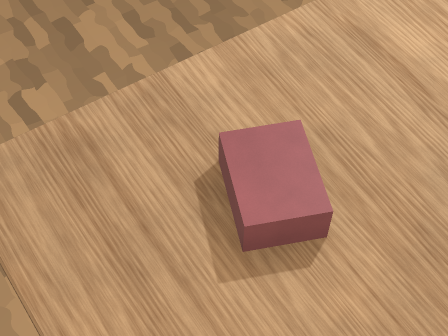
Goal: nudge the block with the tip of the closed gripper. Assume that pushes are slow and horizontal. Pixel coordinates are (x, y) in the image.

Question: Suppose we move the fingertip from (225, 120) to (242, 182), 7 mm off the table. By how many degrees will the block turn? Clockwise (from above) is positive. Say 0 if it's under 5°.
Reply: -24
